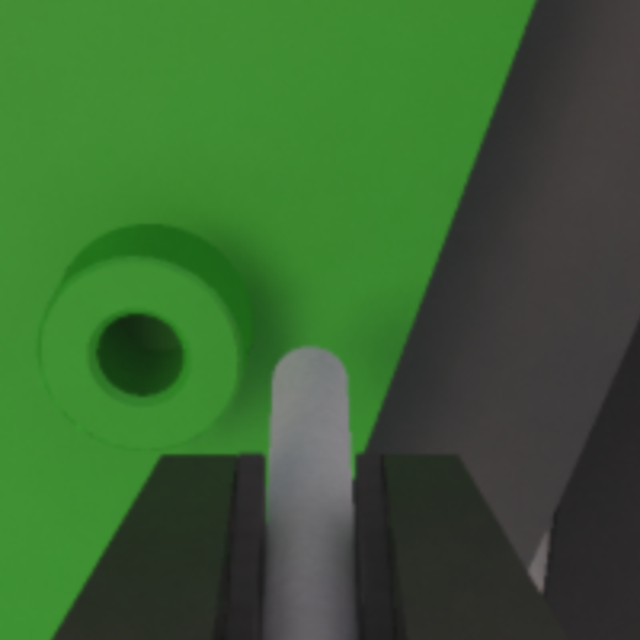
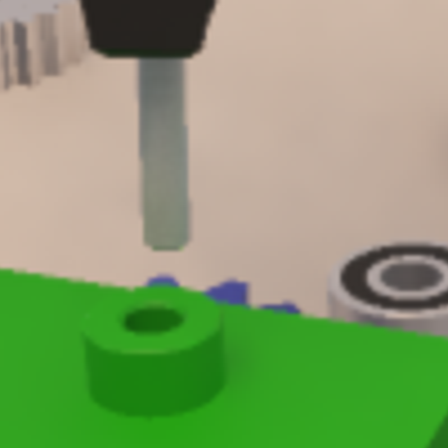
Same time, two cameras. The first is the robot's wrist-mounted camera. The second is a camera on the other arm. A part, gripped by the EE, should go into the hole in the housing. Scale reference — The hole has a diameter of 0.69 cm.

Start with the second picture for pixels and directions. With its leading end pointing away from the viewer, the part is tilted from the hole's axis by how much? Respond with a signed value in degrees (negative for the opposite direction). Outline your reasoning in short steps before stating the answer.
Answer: If it were straight, the part would be seen about 63° from end-on
It's seen about 67° from end-on
Its tail end leans 67 - 63 = 4° away from the viewer, so its leading end points toward the viewer
Answer: -4
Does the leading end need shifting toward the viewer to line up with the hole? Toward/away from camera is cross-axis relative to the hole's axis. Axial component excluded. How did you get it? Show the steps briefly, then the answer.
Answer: The second picture: leading end at (167, 244), hole at (152, 316)
The first picture: leading end at (309, 378), hole at (139, 358)
Let g be the gap along the axis, d the offset away from the second picture's camera, and s the offset to the right in the second picture
s ≈ 2.3 mm
In the second picture it looks 8.6 mm out along the axis: 0.88 g + 0.48 d = 8.6
In the first picture it looks 12.6 mm across the axis (right is positive): 0.86 d + 0.51 s = 12.6
Solving: g = 2.5 mm, d = 13.3 mm
Answer: Yes
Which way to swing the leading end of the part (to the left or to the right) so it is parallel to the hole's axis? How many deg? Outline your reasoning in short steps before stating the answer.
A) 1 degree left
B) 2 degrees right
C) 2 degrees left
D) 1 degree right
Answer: Leading end at (167, 244)
20 mm back along its center line: (161, 88)
If it were straight, that would be at (156, 92)
The difference has a component of 5.4 px to the right
At about 8.56 px/mm, that's 5.4 / 8.56 = 0.6 mm
Its tail end leans asin(0.6 / 20) = 2° that way, so its leading end points to the left
Answer: B
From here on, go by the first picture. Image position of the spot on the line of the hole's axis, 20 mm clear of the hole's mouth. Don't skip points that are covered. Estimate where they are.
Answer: (97, 463)
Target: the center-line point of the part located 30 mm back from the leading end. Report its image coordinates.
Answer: (309, 566)
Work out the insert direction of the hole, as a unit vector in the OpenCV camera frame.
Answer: [0.06, -0.46, 0.89]
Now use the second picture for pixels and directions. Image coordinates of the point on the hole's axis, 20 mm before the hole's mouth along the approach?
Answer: (141, 160)
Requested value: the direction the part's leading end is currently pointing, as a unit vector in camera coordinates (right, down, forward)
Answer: [0.00, 0.93, 0.36]
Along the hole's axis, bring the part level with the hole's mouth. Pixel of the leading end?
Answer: (168, 262)
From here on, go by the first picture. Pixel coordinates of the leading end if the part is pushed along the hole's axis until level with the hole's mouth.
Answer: (311, 367)
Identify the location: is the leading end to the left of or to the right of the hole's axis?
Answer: Right
